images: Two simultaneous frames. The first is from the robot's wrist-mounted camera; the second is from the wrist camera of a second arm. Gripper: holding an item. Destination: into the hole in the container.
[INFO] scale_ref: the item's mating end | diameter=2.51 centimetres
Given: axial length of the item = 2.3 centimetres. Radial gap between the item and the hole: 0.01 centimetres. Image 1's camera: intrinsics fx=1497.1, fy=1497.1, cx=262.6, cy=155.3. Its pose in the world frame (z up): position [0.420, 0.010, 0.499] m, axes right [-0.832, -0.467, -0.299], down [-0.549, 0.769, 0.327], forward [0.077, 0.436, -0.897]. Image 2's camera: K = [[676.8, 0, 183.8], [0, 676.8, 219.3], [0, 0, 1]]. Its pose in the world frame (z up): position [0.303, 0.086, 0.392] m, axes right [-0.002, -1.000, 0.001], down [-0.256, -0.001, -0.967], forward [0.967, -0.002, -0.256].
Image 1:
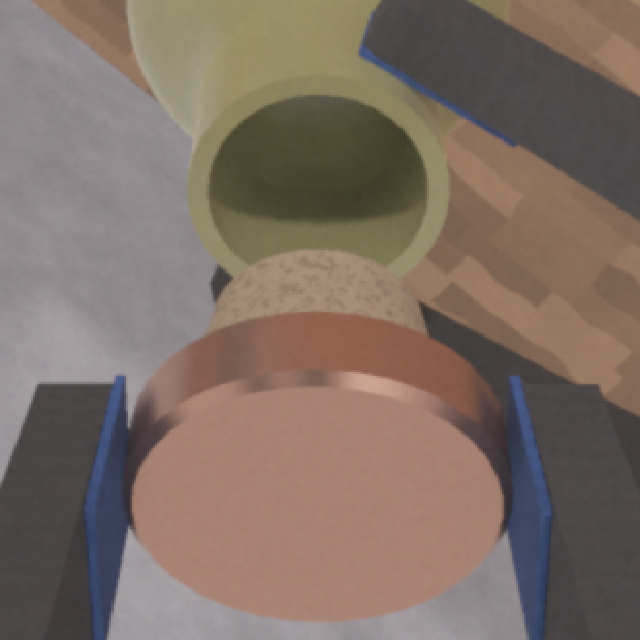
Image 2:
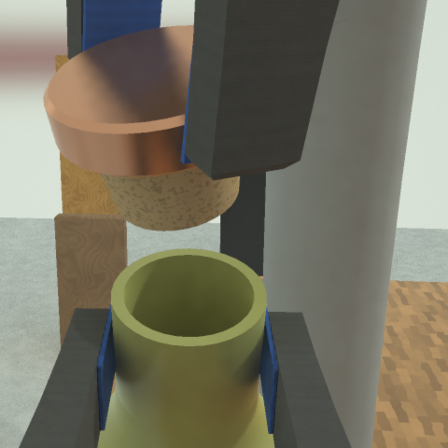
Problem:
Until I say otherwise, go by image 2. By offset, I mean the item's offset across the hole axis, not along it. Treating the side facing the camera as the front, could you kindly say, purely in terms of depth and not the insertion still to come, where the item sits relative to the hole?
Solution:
In front of it

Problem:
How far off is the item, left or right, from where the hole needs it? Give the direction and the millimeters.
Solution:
2.3 mm left

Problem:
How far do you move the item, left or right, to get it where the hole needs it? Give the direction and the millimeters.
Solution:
2.3 mm right

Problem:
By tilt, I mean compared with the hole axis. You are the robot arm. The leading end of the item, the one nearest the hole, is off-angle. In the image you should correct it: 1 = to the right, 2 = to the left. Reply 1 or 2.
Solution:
2

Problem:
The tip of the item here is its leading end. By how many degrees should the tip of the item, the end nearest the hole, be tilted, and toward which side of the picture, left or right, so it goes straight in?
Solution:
9° to the left

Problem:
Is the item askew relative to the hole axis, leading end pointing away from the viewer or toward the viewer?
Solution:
Away

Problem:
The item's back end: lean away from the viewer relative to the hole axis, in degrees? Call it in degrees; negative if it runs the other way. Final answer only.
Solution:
-5
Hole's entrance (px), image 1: [317, 194]
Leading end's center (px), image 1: [317, 327]
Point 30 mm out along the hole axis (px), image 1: [317, 347]
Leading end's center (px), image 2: [177, 192]
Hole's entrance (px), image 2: [188, 292]
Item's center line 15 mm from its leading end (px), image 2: [163, 116]
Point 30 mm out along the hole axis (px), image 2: [191, 153]
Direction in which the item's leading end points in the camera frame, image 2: [0.15, 0.79, 0.60]
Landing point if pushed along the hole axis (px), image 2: [177, 296]
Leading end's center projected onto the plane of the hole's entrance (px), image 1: [317, 213]
